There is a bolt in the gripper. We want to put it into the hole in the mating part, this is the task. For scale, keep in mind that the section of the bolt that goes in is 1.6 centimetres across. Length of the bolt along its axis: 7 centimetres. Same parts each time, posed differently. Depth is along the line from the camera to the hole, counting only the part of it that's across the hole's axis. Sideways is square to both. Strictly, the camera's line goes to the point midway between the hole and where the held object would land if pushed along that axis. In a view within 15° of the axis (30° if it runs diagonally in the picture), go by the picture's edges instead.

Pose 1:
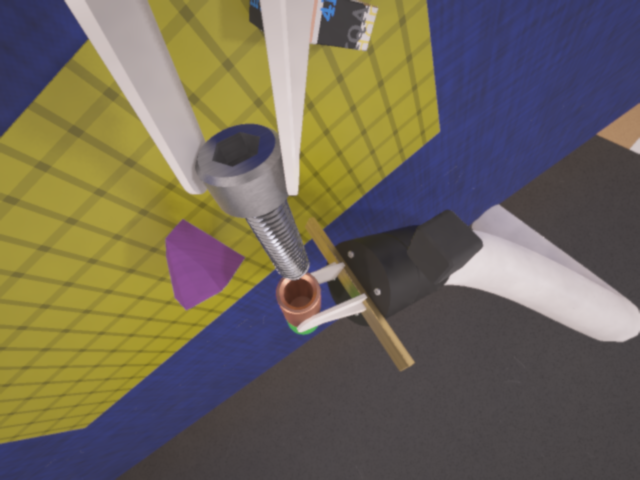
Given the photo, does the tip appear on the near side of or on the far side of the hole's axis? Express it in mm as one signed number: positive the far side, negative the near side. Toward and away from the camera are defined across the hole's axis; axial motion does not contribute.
4
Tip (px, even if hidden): (293, 265)
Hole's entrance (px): (298, 291)
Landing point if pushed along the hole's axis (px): (297, 285)
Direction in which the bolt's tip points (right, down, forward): [0.14, 0.53, 0.83]
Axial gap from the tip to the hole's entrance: 28 mm

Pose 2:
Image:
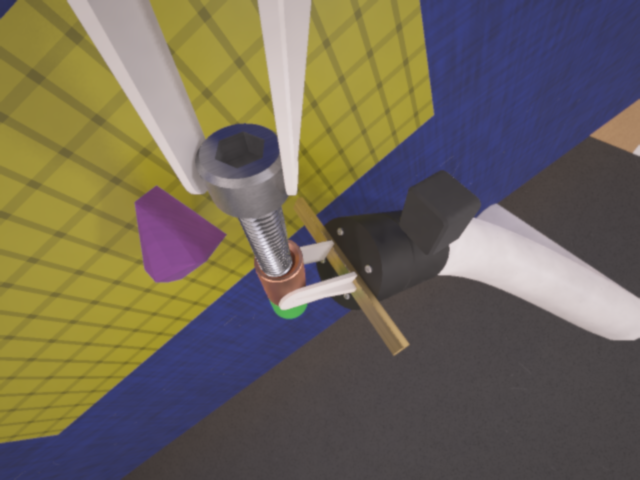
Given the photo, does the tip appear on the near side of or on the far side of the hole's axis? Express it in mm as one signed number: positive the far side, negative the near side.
-5
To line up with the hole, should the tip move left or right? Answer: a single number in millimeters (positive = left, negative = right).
-2
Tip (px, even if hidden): (276, 262)
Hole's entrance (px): (278, 258)
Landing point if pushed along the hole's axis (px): (277, 267)
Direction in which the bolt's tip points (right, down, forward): [0.00, 0.51, 0.86]
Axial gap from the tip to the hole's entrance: 5 mm

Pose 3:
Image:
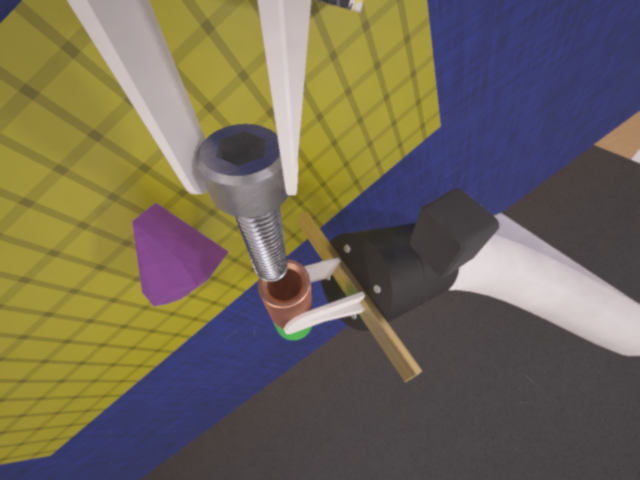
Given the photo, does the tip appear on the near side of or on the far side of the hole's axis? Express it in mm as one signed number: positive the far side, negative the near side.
7
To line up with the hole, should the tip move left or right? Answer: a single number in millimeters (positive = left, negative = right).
-4
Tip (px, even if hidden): (271, 267)
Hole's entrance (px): (284, 282)
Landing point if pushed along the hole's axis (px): (272, 271)
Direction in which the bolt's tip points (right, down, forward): [-0.03, 0.55, 0.84]
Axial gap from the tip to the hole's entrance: 4 mm

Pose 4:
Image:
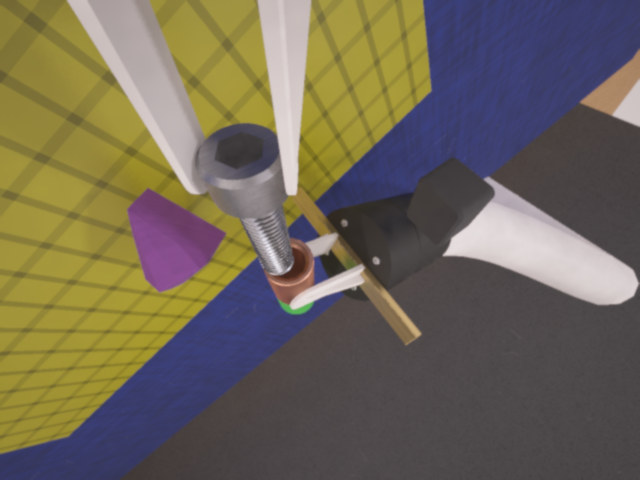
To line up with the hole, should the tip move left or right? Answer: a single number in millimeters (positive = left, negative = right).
-5
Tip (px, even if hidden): (277, 260)
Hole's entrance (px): (288, 260)
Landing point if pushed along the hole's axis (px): (278, 261)
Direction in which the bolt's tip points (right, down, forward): [0.01, 0.49, 0.87]
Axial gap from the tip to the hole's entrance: 1 mm

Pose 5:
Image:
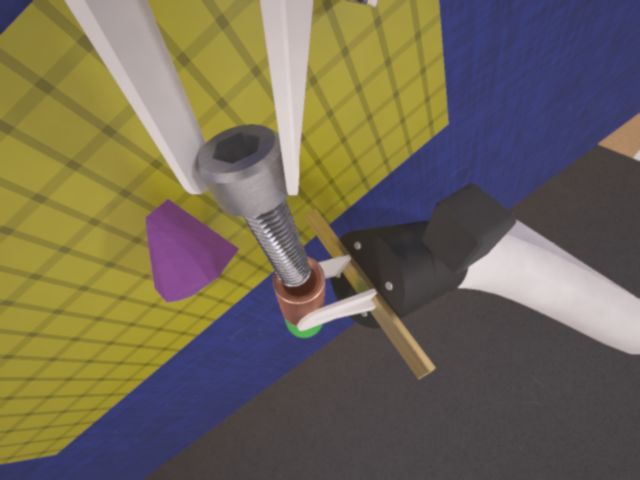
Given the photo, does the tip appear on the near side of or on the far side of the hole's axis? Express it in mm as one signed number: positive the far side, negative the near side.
2
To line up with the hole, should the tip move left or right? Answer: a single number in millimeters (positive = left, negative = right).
-1
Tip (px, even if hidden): (295, 272)
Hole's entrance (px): (298, 278)
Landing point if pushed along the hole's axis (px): (295, 275)
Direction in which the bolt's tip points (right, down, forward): [0.15, 0.58, 0.80]
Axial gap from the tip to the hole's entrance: 3 mm

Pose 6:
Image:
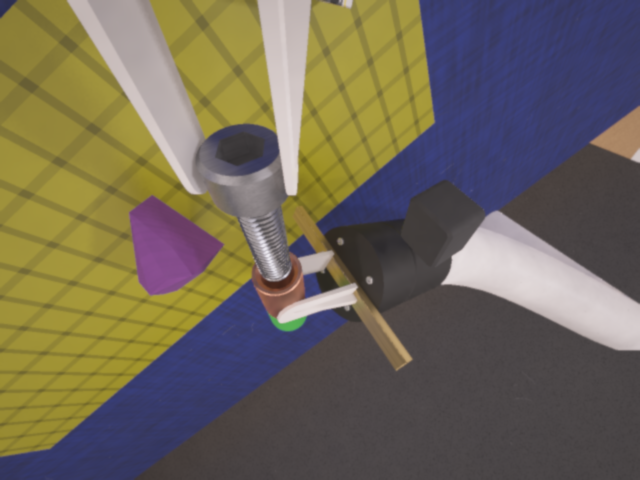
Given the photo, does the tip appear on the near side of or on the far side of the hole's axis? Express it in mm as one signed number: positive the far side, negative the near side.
0
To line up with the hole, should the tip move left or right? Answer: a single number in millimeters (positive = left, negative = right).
0
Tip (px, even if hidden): (275, 266)
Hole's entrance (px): (276, 271)
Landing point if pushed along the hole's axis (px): (276, 271)
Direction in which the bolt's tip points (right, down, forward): [0.00, 0.54, 0.84]
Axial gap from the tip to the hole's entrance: 5 mm

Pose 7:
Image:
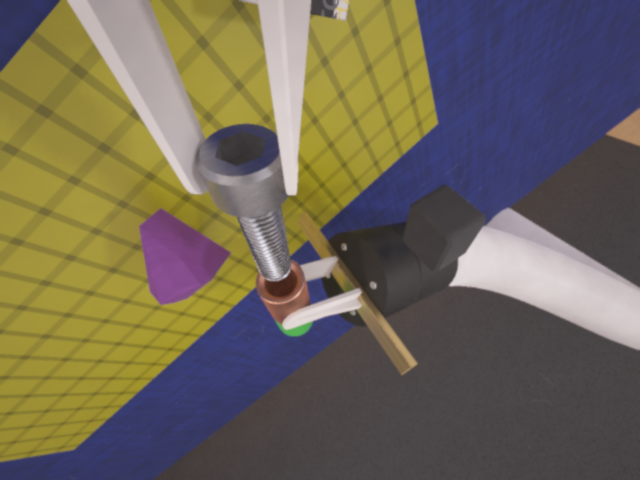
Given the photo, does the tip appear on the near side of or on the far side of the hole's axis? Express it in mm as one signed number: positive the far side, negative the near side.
2
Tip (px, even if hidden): (275, 266)
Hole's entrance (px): (280, 279)
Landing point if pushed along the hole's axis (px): (279, 276)
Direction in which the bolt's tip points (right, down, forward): [0.00, 0.54, 0.84]
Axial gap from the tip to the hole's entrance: 10 mm

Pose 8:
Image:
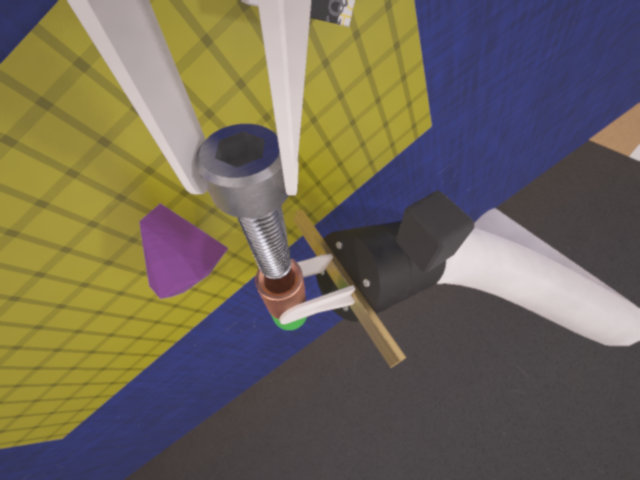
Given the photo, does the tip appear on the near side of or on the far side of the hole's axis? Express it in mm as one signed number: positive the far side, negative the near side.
0
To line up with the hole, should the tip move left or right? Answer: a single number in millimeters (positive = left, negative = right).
0
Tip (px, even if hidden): (275, 264)
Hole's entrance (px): (279, 276)
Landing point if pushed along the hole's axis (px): (279, 276)
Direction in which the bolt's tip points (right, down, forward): [0.00, 0.52, 0.85]
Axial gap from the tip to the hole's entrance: 15 mm
